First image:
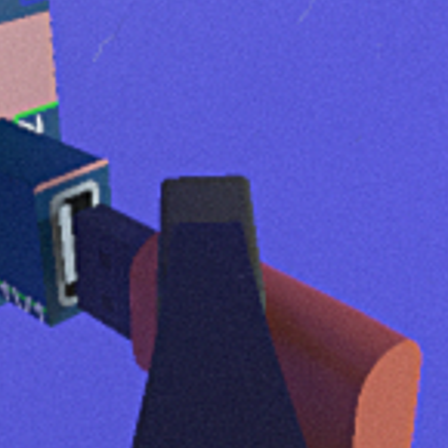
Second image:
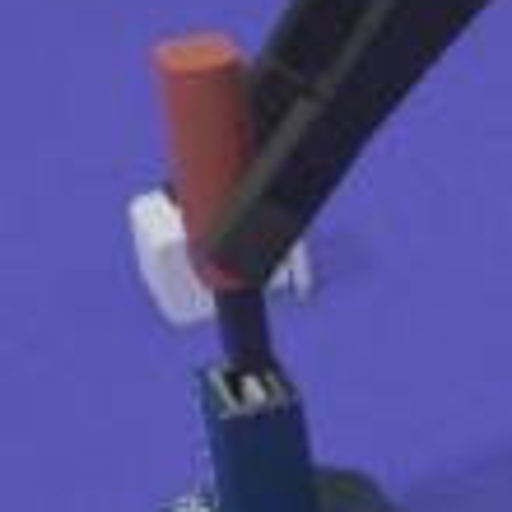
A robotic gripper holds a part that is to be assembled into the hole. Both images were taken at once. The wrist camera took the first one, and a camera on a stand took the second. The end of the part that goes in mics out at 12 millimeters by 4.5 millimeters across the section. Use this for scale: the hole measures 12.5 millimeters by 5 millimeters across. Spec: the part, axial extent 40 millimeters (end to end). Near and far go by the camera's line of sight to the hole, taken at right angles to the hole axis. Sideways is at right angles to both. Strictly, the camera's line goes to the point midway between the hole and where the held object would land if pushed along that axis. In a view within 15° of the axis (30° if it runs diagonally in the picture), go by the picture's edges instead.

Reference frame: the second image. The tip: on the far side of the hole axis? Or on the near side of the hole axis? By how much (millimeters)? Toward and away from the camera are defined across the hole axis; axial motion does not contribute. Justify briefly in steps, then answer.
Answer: The second image: tip at [249, 361], hole at [246, 383]
The first image: tip at [88, 255], hole at [78, 244]
Let g be the gap along the axis, d the offset away from the second image's camera, and s the offset to the right in the second image
s ≈ 0.8 mm
In the second image it looks 2.7 mm out along the axis: 0.93 g + 0.37 d = 2.7
In the first image it looks 0.5 mm across the axis (down is positive): 0.83 d + 0.56 s = 0.5
Solving: g = 2.9 mm, d = 0.1 mm
So: Far side, 0.1 mm
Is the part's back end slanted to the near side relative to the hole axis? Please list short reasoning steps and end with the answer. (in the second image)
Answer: If it were straight, the part would be seen about 69° from end-on
It's seen about 71° from end-on
Its back end leans 71 - 69 = 2° to the far side, so its tip points to the near side
So: No
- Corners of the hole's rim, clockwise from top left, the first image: [56, 201], [91, 187], [99, 283], [65, 300]
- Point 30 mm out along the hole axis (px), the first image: [278, 347]
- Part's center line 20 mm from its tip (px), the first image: [217, 329]
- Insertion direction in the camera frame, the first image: [-0.68, -0.29, 0.67]
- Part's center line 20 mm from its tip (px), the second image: [223, 210]
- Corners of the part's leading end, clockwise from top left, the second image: [222, 351], [257, 343], [277, 371], [241, 379]
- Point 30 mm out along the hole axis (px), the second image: [208, 158]
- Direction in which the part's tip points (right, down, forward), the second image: [0.09, 0.94, 0.32]
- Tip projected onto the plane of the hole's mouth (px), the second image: [253, 382]
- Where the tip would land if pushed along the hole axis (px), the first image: [72, 246]
